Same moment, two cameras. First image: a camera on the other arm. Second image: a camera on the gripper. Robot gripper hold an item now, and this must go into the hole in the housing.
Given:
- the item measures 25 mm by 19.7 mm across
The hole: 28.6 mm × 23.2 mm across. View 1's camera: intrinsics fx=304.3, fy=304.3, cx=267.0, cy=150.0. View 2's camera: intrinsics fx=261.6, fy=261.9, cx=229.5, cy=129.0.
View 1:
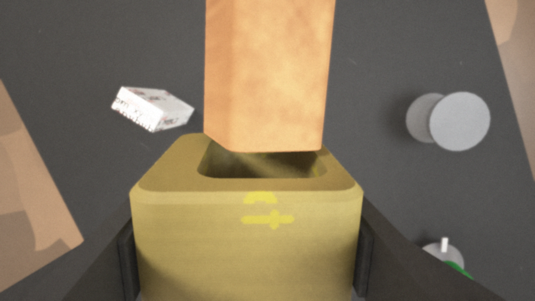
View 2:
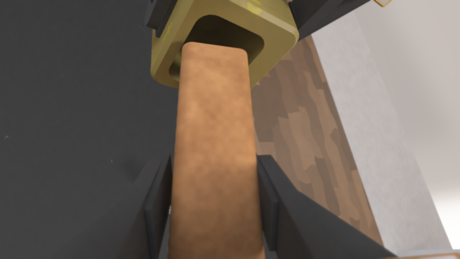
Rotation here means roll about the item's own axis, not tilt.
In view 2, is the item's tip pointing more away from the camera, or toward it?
Away
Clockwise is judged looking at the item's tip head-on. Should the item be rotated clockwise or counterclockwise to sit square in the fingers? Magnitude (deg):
Clockwise, 10°
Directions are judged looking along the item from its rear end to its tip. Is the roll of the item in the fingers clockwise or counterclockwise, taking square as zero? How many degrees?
Clockwise, 10°
